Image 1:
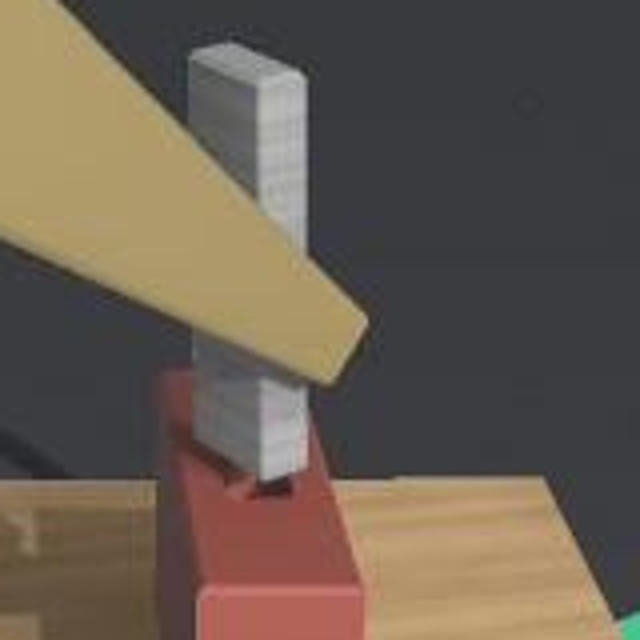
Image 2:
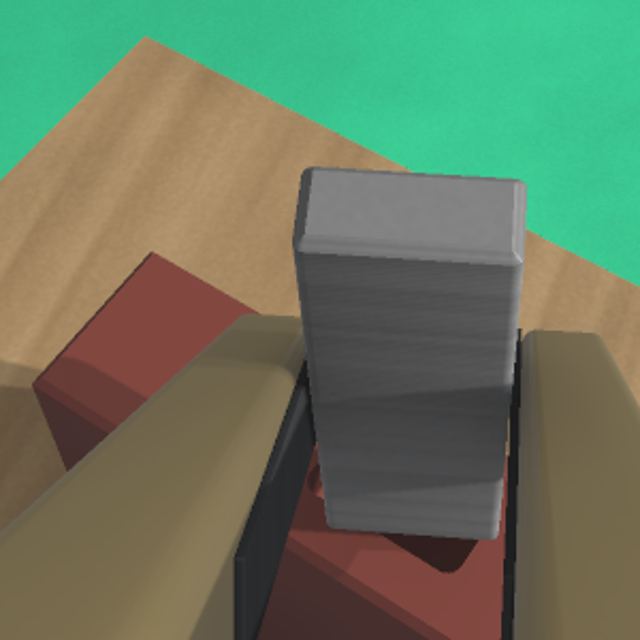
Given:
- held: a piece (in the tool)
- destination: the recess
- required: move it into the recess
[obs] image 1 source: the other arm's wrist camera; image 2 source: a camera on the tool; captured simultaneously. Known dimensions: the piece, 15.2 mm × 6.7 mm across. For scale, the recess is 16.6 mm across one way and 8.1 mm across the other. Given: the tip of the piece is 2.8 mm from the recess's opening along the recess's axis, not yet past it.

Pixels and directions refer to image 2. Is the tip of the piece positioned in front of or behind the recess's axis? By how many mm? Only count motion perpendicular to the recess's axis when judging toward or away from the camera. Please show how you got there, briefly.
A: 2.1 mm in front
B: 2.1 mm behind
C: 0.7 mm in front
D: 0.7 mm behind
Image 2: bottom at (414, 501), recess at (399, 496)
Image 1: bottom at (250, 457), recess at (254, 472)
Let g be the gap along the axis, d the offset away from image 2's camera, and s the offset to the right in image 2
s ≈ 1.3 mm
In image 2 it looks -0.6 mm out along the axis: 0.44 g + 0.9 d - 0.01 s = -0.6
In image 1 it looks 1.8 mm out along the axis: 0.93 g + 0.25 d - 0.27 s = 1.8
Solving: g = 2.9 mm, d = -2.1 mm
=> A

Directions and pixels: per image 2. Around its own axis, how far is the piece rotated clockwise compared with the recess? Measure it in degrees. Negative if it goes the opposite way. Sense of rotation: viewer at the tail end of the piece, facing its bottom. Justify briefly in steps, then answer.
Across its bottom, its midline runs from (339, 496) to (490, 507)
Matched to the recess, that would run from (352, 462) to (478, 542)
So it's rolled about 29° anticlockwise
=> -29

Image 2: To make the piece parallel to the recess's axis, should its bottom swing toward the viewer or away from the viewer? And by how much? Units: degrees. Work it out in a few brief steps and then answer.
Bottom at (414, 501)
30 mm back along its center line: (412, 345)
If it were straight, that would be at (401, 321)
The difference has a component of 24.9 px toward the viewer
At about 11.51 px/mm, that's 24.9 / 11.51 = 2.2 mm
Its tail end leans asin(2.2 / 30) = 4° that way, so its bottom points away from the viewer
=> 4 degrees toward

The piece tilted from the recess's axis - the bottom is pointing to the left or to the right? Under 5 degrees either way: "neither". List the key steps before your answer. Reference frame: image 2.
Bottom at (414, 501)
30 mm back along its center line: (412, 345)
If it were straight, that would be at (401, 321)
The difference has a component of 9.2 px to the right
At about 13.28 px/mm, that's 9.2 / 13.28 = 0.7 mm
Its tail end leans asin(0.7 / 30) = 1° that way, so its bottom points to the left
=> neither
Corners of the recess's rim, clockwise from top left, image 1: (216, 447), (281, 447), (295, 498), (226, 499)
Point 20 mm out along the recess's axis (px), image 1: (259, 314)
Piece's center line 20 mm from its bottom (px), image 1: (248, 301)
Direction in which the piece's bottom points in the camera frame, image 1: [0.03, 0.94, 0.35]
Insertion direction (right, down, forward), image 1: [-0.01, 0.96, 0.29]
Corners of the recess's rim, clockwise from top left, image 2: (350, 418), (500, 507), (452, 579), (300, 485)
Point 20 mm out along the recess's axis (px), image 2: (390, 384)
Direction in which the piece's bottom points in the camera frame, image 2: [0.02, 0.62, 0.79]
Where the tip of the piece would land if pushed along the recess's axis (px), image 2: (415, 515)
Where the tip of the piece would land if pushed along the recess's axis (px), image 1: (249, 479)

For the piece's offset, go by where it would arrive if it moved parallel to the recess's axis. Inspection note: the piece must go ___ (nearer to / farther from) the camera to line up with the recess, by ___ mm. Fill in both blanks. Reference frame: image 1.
Farther from, 2.3 mm

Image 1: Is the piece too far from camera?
No
